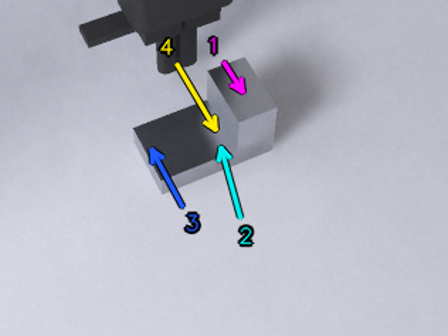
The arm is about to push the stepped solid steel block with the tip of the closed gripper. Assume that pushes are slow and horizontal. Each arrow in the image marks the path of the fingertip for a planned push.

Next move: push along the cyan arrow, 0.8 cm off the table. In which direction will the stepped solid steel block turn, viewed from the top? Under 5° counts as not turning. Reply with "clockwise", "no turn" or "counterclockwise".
no turn
